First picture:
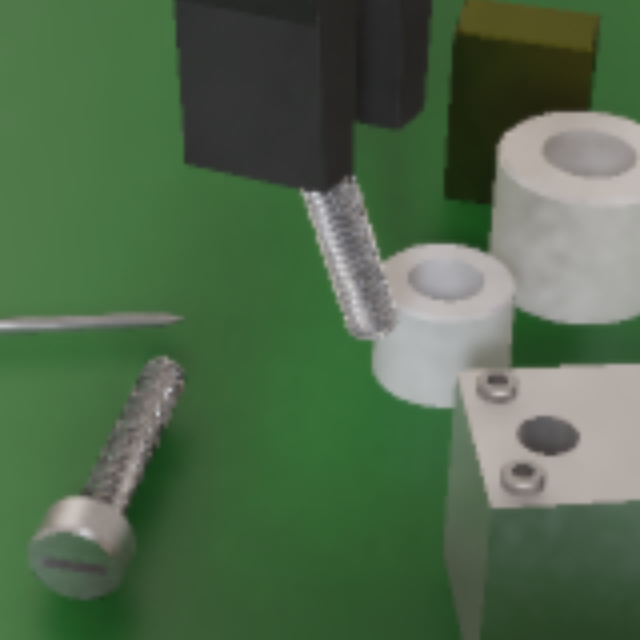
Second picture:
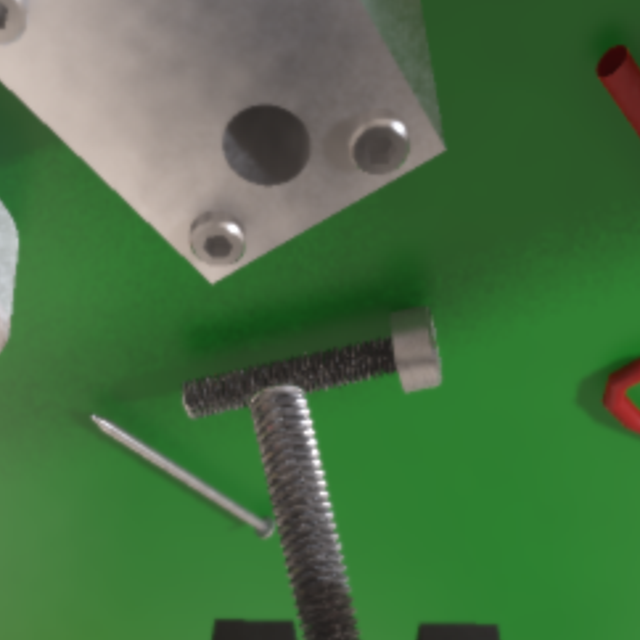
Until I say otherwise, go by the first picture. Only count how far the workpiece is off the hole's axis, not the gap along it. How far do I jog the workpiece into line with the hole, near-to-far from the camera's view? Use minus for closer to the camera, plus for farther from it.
-11.9 mm
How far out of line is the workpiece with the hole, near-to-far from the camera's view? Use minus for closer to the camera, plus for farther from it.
+11.9 mm
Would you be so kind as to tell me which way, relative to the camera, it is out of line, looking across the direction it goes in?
Away from the camera
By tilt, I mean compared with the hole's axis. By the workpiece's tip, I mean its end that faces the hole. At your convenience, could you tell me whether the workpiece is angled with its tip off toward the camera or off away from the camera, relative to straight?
Away
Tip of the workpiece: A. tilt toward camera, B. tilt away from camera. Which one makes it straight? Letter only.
A
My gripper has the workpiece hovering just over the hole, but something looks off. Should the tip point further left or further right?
Further left.
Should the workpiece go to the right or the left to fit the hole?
It should go to the right.
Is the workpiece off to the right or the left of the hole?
It's off to the left.
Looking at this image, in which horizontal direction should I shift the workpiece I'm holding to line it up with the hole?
To the right.
